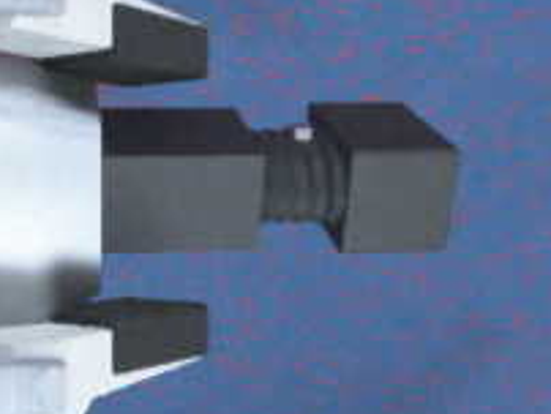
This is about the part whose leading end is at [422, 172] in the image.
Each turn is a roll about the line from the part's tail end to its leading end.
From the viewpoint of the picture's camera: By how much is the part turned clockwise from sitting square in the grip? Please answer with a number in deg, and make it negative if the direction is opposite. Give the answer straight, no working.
23.3
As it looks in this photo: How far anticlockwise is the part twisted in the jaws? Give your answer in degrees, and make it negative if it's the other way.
-23.3
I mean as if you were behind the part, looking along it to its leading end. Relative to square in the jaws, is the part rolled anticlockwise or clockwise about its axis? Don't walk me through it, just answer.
clockwise
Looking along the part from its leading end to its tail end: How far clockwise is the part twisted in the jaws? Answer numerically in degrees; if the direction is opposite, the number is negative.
-23.3
